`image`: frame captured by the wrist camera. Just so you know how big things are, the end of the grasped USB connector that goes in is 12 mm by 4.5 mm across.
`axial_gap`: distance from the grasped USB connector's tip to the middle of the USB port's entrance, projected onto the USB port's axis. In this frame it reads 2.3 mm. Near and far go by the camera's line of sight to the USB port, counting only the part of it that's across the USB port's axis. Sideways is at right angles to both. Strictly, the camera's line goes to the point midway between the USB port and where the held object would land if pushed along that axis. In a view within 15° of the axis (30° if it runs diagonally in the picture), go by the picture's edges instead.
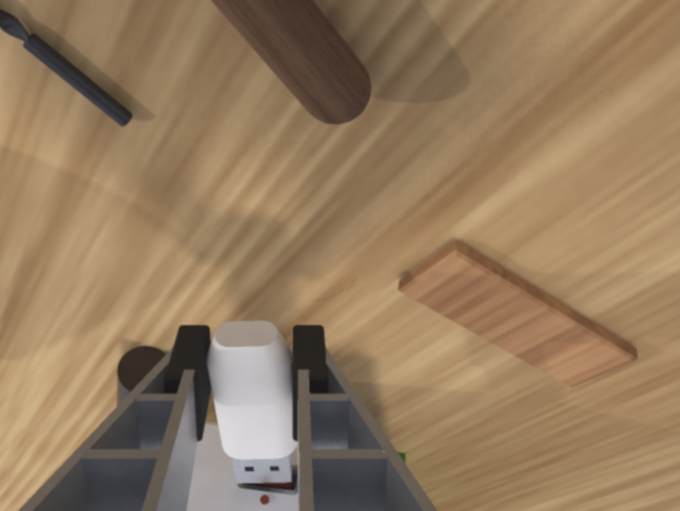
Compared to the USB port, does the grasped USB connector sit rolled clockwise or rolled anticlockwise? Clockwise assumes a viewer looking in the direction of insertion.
anticlockwise

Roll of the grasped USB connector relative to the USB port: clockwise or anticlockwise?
anticlockwise

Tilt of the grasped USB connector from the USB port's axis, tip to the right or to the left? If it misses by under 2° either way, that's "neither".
left

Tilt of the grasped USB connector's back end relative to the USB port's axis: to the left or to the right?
right

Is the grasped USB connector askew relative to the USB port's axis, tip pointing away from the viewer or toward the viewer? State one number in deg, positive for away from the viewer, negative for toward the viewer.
-4

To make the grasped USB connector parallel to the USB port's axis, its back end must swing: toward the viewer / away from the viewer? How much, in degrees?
toward, 4°

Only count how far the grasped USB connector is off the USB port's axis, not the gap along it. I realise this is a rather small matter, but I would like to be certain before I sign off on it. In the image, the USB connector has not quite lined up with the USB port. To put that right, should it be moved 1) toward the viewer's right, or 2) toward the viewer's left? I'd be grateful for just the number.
1

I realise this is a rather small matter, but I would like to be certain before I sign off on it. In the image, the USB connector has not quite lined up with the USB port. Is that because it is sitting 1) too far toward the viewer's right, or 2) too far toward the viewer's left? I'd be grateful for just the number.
2

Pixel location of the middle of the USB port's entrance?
(270, 476)

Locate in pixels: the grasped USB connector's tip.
(264, 473)

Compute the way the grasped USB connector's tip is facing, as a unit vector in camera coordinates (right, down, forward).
[0.05, 0.77, 0.63]

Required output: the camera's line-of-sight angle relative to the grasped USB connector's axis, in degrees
32°

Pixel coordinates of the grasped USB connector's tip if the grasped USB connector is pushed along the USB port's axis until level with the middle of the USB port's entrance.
(266, 478)
